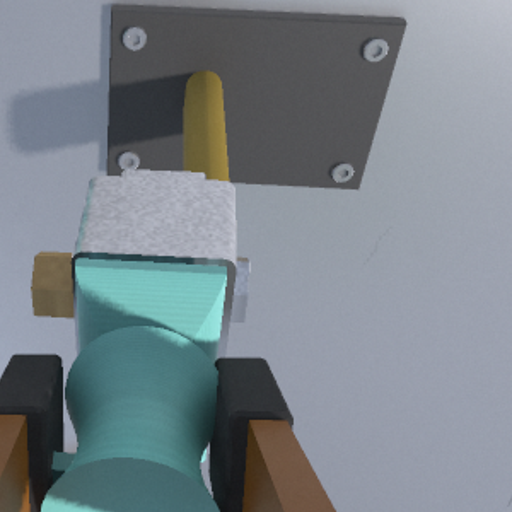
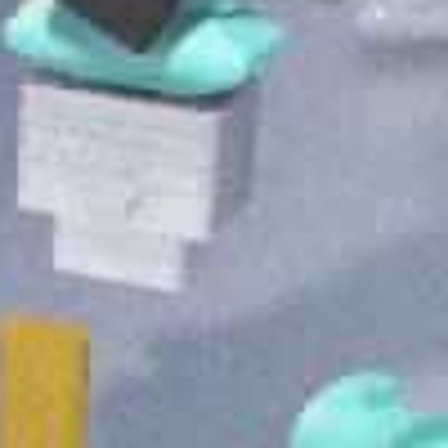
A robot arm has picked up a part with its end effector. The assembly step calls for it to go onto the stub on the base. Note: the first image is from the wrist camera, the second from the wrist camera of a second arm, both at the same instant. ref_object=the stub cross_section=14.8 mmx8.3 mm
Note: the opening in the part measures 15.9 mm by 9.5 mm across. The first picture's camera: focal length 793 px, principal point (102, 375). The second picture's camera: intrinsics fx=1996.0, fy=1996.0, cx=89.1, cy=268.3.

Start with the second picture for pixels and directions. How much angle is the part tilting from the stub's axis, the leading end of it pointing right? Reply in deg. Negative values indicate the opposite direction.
-0.9

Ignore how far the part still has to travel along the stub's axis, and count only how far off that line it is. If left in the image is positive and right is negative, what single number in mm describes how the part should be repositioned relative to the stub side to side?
+12.6 mm

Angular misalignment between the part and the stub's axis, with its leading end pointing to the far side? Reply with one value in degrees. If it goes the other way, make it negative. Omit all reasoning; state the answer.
-2.1

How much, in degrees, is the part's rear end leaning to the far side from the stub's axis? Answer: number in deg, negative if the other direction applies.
2.1

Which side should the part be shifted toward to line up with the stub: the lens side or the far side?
the lens side

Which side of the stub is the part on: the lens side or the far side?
the far side

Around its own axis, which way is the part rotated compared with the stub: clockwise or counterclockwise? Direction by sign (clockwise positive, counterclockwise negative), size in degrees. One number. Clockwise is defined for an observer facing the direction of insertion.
-2.2
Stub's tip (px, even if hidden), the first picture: (207, 242)
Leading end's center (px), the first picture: (162, 222)
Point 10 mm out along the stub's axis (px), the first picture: (208, 276)
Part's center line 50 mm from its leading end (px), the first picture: (139, 452)
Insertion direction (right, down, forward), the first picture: [0.07, -0.72, 0.70]
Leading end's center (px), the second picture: (130, 267)
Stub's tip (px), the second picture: (42, 329)
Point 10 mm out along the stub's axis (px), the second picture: (44, 266)
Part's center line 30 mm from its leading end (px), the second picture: (143, 72)
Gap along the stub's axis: 8.6 mm
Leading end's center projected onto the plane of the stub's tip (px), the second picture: (128, 320)
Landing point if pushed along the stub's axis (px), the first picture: (163, 193)

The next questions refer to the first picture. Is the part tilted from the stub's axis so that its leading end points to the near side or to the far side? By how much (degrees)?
Far side, 0.2°
